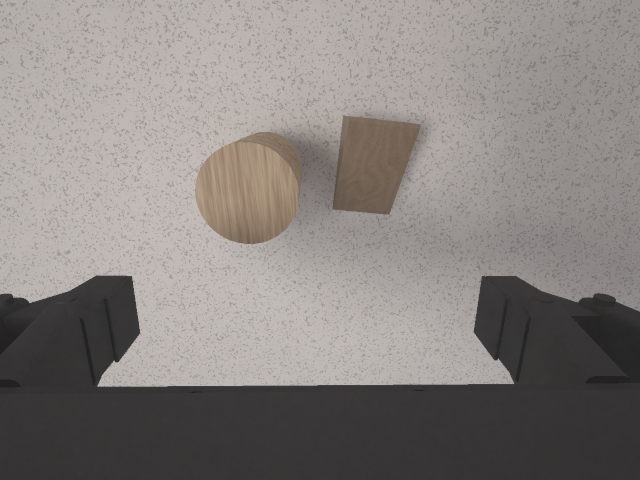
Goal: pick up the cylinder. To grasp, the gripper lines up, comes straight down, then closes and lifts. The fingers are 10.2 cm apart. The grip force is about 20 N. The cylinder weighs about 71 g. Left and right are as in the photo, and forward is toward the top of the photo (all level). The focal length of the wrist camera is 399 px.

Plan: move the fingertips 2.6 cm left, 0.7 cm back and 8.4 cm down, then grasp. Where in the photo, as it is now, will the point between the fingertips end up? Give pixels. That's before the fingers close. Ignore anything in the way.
(256, 240)

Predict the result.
It slips out as the fingers close.

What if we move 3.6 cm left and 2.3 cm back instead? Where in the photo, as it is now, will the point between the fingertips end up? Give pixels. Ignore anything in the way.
(194, 371)

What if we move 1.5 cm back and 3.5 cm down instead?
(309, 296)

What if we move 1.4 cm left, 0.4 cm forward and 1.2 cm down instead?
(264, 275)

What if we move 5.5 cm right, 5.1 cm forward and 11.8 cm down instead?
(410, 117)
